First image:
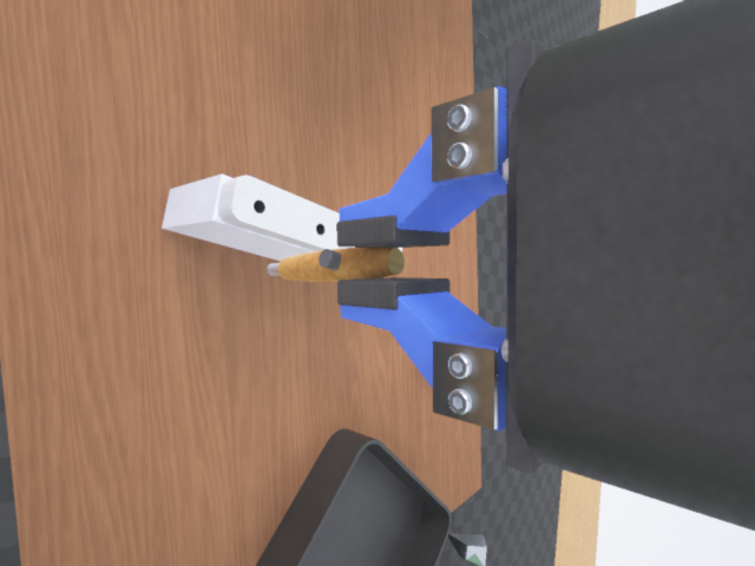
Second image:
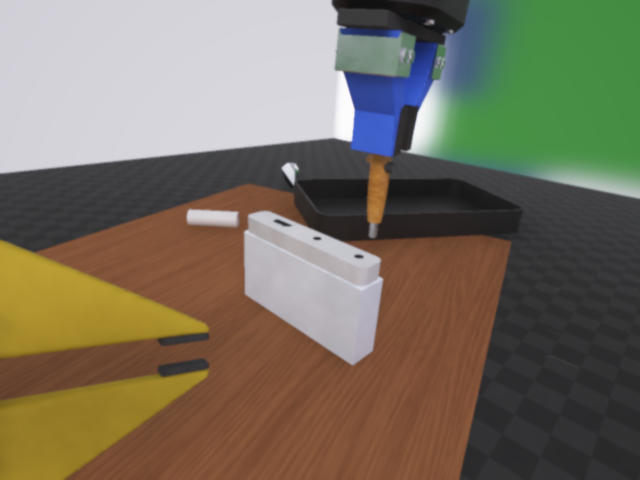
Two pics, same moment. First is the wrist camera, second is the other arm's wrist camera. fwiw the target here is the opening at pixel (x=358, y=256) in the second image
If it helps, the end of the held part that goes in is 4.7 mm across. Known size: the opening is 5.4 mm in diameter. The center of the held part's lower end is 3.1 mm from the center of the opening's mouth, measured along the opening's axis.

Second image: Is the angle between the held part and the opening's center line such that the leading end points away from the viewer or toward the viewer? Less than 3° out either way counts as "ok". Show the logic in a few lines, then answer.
Leading end at [372, 236]
30 mm back along its center line: [377, 187]
If it were straight, that would be at [378, 187]
The difference has a component of 0.5 px toward the viewer
At about 0.46 px/mm, that's 0.5 / 0.46 = 1.1 mm
Its tail end leans asin(1.1 / 30) = 2° that way, so its leading end points away from the viewer
Final answer: ok
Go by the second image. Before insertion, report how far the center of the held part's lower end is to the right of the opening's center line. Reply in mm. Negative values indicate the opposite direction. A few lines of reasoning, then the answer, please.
Leading end at [372, 236], opening at [358, 256]
Gap along the axis ≈ 3.1 mm
Pushed straight in, it lands at [371, 241]
Its miss has a component of 11.1 px to the right
Scale that way ≈ 1.76 px/mm
Offset = 11.1 / 1.76 = 6.3 mm
Final answer: +6.3
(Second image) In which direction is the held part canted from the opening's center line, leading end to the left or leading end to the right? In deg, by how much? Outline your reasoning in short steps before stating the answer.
Leading end at [372, 236]
30 mm back along its center line: [377, 187]
If it were straight, that would be at [378, 187]
The difference has a component of 0.7 px to the left
At about 1.78 px/mm, that's 0.7 / 1.78 = 0.4 mm
Its tail end leans asin(0.4 / 30) = 1° that way, so its leading end points to the right
Final answer: 1° right
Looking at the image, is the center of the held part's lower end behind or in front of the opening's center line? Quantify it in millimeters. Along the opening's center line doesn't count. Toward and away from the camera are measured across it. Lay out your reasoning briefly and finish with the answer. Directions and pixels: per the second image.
The second image: leading end at [372, 236], opening at [358, 256]
The first image: leading end at [271, 269], opening at [259, 206]
Let g be the gap along the axis, d the offset away from the second image's camera, and s the offset to the right in the second image
s ≈ 6.3 mm
In the second image it looks 13.0 mm out along the axis: 0.91 g + 0.42 d - 0.01 s = 13.0
In the first image it looks 24.7 mm across the axis (down is positive): 0.99 d + 0.14 s = 24.7
Solving: g = 3.3 mm, d = 24.1 mm
Final answer: 24.1 mm behind
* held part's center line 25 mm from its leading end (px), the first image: [311, 266]
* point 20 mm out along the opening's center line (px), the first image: [290, 201]
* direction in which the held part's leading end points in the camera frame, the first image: [-0.73, 0.02, 0.68]
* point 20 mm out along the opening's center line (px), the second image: [362, 222]
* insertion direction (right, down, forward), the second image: [-0.06, 0.92, 0.39]
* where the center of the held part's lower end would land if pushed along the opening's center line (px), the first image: [267, 269]
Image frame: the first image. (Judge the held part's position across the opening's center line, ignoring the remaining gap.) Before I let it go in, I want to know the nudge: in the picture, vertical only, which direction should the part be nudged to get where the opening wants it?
Up
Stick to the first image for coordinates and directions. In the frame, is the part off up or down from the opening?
down
